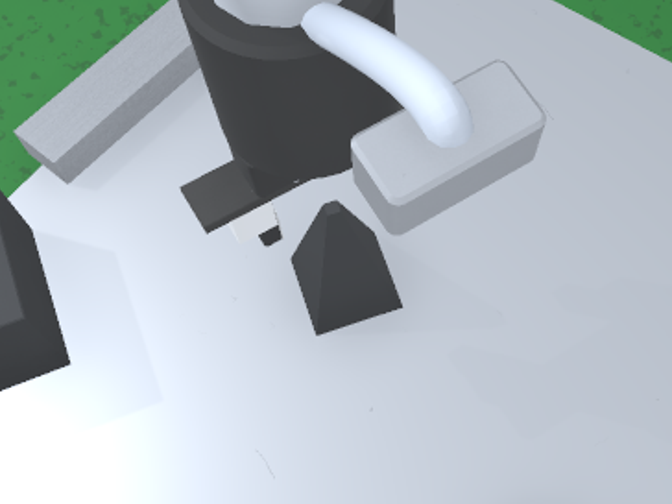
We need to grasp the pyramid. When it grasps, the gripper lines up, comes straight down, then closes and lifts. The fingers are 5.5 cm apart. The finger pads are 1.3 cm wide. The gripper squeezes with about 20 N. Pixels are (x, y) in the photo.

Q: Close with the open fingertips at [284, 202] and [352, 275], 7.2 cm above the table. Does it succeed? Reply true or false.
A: false
